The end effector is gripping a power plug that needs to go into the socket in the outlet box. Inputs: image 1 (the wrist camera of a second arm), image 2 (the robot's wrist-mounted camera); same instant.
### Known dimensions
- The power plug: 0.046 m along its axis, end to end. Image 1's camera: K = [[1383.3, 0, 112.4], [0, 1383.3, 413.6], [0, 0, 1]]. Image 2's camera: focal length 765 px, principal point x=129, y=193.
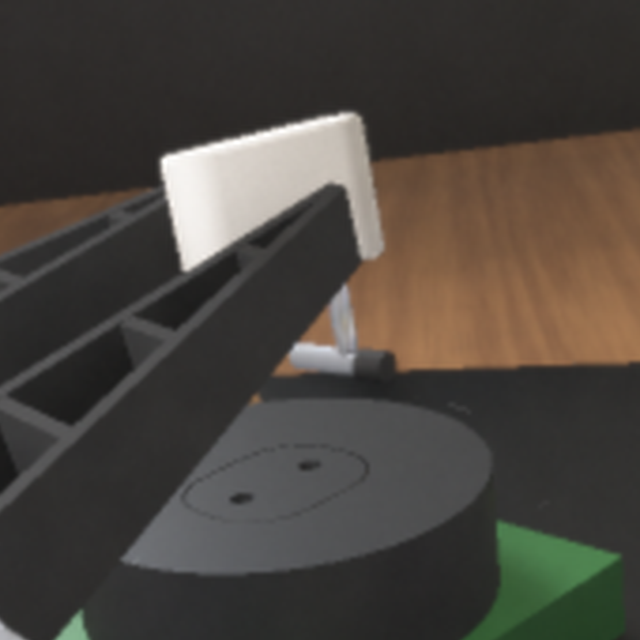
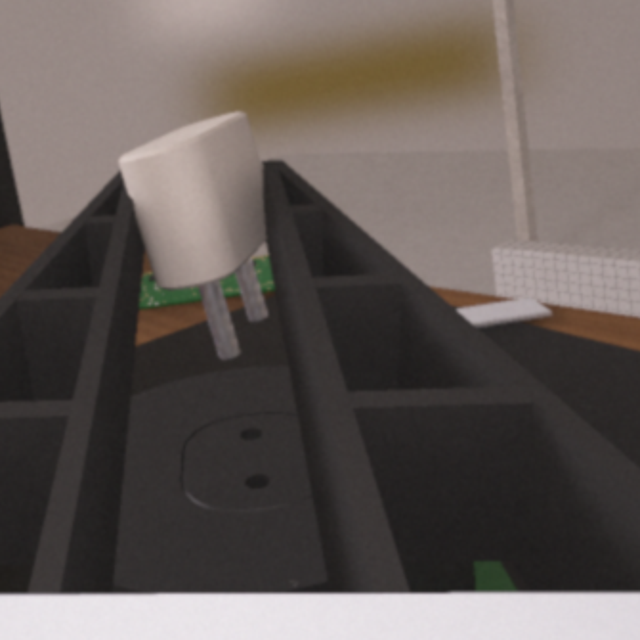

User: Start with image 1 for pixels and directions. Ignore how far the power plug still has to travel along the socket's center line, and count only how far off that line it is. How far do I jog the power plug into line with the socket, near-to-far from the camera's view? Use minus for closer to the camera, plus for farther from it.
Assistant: -4.6 mm
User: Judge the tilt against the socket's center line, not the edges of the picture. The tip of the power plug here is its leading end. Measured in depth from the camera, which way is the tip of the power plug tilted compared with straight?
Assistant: Toward the camera
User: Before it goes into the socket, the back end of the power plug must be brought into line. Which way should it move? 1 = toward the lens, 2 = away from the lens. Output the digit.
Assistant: 1
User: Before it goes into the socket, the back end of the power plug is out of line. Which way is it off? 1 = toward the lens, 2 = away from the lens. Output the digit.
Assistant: 2
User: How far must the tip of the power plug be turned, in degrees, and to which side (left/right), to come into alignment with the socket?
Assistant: 3.9 degrees, left
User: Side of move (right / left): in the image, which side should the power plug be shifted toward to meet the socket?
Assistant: Left
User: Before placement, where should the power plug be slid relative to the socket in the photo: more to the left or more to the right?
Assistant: It should be slid more to the left.
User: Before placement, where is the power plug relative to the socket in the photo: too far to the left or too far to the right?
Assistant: It's too far to the right.
